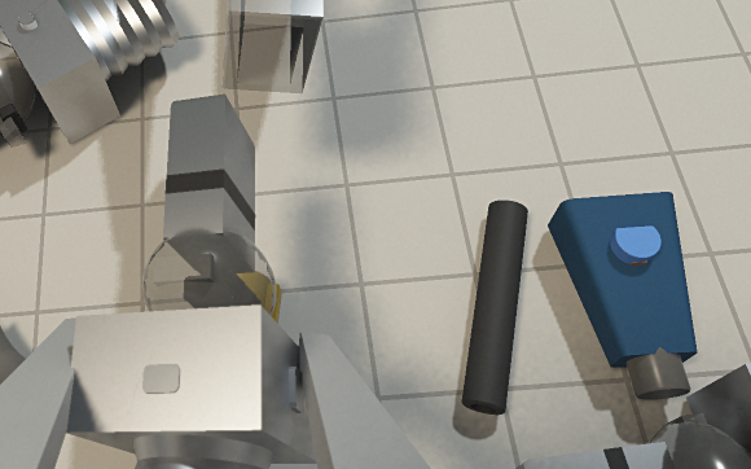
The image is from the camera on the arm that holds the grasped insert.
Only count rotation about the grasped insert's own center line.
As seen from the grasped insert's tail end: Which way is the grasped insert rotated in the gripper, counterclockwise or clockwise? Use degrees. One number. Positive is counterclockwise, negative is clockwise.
+19.4
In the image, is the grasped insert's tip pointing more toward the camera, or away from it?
Away
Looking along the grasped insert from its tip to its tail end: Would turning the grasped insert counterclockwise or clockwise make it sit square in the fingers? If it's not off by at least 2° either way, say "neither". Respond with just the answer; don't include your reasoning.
Counterclockwise
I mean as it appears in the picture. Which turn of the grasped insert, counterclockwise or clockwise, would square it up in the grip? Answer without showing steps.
Clockwise
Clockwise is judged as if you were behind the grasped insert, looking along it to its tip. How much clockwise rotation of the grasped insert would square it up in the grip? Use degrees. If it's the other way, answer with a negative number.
+19.4
